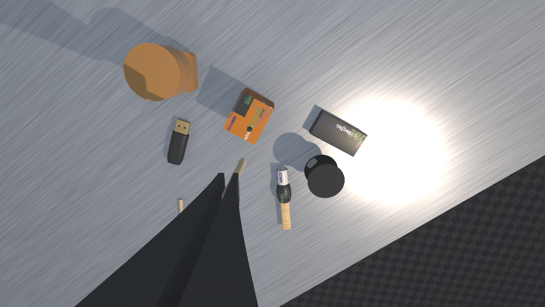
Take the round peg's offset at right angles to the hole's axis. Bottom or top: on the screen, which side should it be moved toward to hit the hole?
top
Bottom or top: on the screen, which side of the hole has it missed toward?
bottom
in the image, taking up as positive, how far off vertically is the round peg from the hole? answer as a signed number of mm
-7.5 mm
